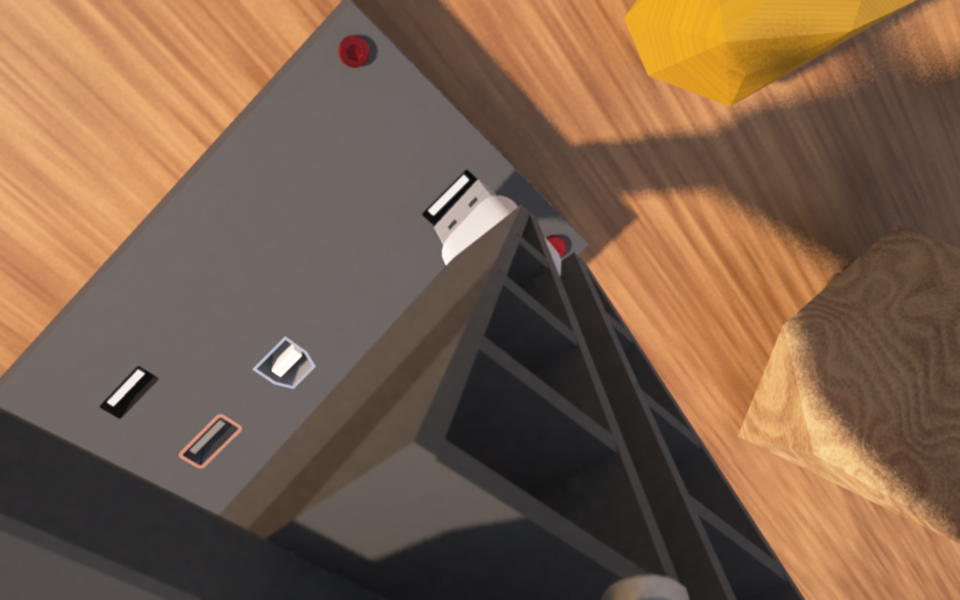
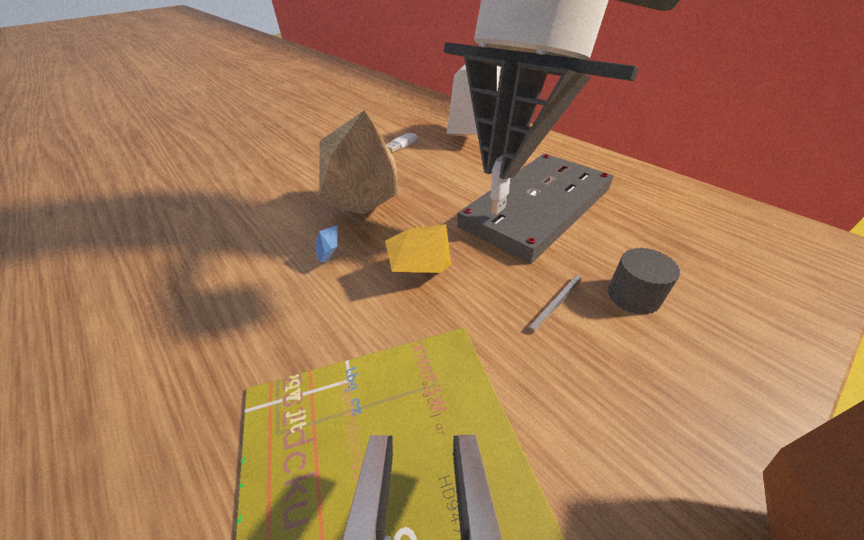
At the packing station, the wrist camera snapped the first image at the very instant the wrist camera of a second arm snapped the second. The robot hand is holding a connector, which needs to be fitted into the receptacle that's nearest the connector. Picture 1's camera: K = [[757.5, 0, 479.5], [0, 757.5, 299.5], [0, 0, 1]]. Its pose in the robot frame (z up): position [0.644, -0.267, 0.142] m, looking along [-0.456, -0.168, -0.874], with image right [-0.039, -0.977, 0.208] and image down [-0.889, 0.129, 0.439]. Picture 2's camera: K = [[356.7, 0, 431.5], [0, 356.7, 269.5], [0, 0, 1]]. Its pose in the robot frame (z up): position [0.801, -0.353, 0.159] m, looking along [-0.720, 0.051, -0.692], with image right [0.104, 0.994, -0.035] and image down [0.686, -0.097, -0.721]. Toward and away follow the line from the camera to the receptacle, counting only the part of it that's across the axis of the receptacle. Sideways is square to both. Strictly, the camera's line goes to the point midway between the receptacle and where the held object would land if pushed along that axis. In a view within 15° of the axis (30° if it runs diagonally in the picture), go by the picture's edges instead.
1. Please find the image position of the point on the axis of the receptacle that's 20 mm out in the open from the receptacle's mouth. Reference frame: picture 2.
(501, 194)
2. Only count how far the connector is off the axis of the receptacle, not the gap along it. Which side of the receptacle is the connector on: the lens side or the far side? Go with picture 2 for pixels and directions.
the lens side
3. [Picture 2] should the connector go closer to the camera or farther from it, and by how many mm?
farther from the camera, 1 mm
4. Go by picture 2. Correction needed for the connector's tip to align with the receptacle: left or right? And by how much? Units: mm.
right, 1 mm
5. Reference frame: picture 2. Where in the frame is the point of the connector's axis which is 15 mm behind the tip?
(499, 191)
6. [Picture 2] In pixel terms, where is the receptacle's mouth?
(498, 218)
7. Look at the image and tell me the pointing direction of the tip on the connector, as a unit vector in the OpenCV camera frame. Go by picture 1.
[-0.24, -0.43, 0.87]
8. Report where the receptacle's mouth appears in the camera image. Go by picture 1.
(452, 199)
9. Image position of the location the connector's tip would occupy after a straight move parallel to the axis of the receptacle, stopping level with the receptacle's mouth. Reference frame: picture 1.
(456, 196)
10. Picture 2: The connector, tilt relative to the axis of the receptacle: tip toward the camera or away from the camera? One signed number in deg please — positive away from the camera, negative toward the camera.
1
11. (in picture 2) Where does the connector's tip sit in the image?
(498, 210)
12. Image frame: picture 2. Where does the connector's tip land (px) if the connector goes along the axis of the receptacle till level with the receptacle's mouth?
(497, 219)
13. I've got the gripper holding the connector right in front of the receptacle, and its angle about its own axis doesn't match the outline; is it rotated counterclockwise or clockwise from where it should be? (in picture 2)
It's rotated 2° counterclockwise from where it should be.
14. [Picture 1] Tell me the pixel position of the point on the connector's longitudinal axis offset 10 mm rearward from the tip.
(477, 229)
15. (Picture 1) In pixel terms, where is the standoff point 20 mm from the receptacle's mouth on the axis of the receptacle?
(473, 238)
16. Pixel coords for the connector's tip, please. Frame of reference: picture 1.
(464, 210)
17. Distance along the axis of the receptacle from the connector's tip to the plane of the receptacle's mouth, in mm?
8 mm
